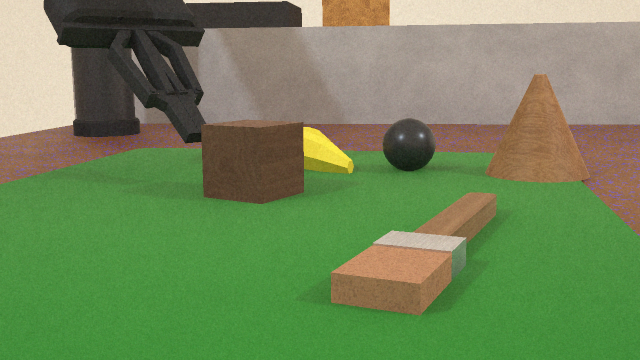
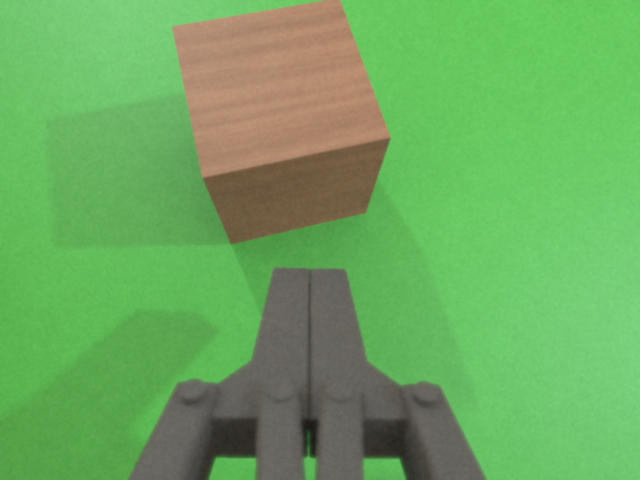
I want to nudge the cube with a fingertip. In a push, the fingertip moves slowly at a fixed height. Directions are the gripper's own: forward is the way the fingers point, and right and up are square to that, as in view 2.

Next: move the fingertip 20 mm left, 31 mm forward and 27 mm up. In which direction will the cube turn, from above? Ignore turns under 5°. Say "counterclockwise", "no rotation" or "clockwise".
clockwise

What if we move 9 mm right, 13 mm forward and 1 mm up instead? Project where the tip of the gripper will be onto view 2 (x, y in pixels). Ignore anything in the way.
(340, 256)

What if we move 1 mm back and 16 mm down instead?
(307, 333)

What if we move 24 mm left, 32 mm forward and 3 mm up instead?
(235, 219)

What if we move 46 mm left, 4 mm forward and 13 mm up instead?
(133, 230)

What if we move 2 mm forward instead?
(309, 281)

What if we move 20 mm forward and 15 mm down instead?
(308, 289)
